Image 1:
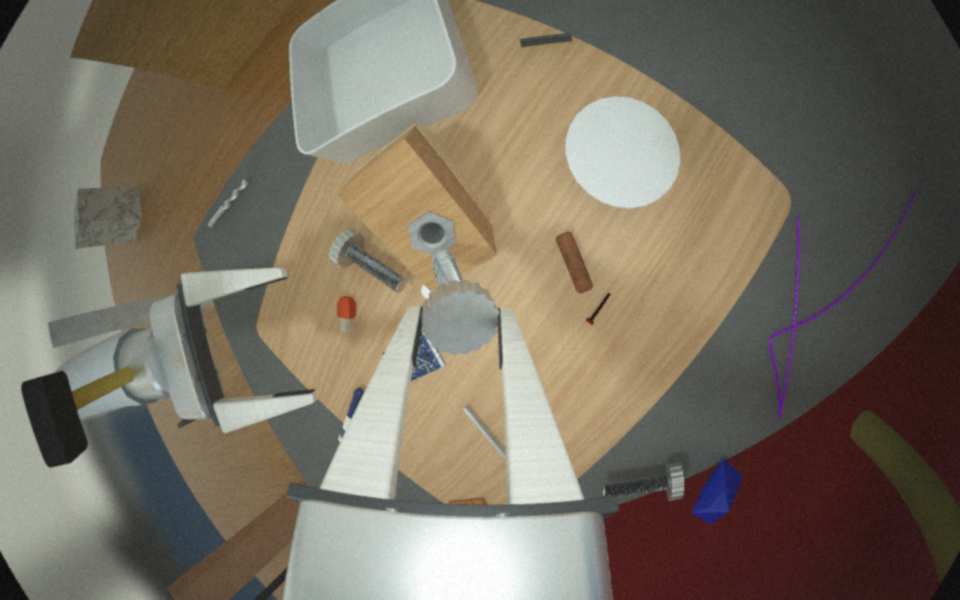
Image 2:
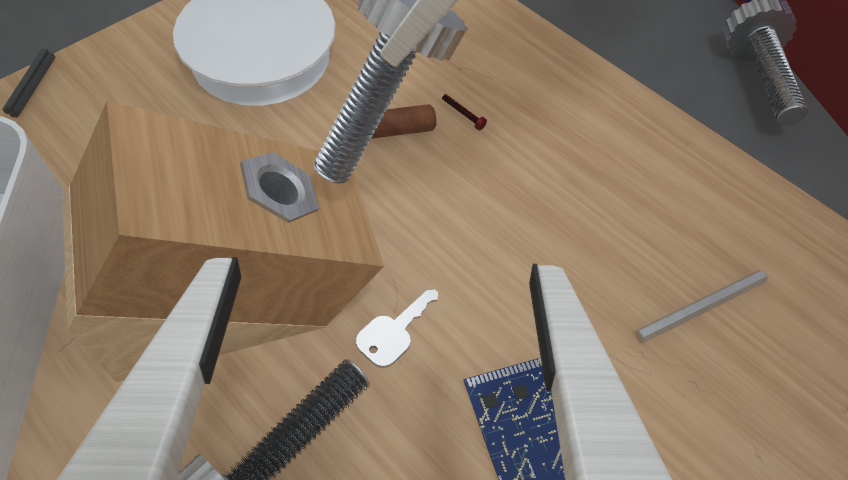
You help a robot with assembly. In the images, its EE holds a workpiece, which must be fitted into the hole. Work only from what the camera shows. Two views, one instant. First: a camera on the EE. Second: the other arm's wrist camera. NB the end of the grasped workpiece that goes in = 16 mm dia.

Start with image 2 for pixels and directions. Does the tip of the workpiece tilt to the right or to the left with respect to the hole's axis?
Right

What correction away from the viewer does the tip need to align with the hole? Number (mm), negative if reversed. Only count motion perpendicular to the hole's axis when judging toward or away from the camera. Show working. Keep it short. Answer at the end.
Image 2: tip at (330, 172), hole at (281, 184)
Image 1: tip at (443, 260), hole at (432, 234)
Let g be the gap along the axis, d the offset away from image 2's camera, and s the offset to the right in image 2
s ≈ 12.6 mm
In image 2 it looks 15.4 mm out along the axis: 0.77 g + 0.64 d - 0.02 s = 15.4
In image 1 it looks 10.6 mm across the axis (right is positive): 0.99 d + 0.15 s = 10.6
Solving: g = 13.0 mm, d = 8.8 mm
=> -8.8

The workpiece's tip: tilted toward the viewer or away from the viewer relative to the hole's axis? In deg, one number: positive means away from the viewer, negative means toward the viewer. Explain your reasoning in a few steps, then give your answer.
If it were straight, the workpiece would be seen about 54° from end-on
It's seen about 63° from end-on
Its back end leans 63 - 54 = 9° away from the viewer, so its tip points toward the viewer
=> -9

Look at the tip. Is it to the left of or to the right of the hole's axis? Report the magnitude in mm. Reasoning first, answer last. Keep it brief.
Tip at (330, 172), hole at (281, 184)
Gap along the axis ≈ 13.0 mm
Pushed straight in, it lands at (314, 192)
Its miss has a component of 31.4 px to the right
Scale that way ≈ 2.5 px/mm
Offset = 31.4 / 2.5 = 12.6 mm
=> Right, 12.6 mm
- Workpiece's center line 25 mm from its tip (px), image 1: (448, 277)
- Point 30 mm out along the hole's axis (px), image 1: (428, 257)
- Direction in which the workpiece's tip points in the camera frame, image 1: [-0.21, -0.51, 0.83]
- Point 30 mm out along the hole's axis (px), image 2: (317, 134)
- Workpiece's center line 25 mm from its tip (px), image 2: (357, 121)
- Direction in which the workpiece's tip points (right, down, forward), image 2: [-0.48, 0.74, 0.47]
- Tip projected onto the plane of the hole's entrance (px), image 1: (444, 250)

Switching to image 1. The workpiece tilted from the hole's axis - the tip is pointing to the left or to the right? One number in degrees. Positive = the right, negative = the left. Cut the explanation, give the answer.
-8
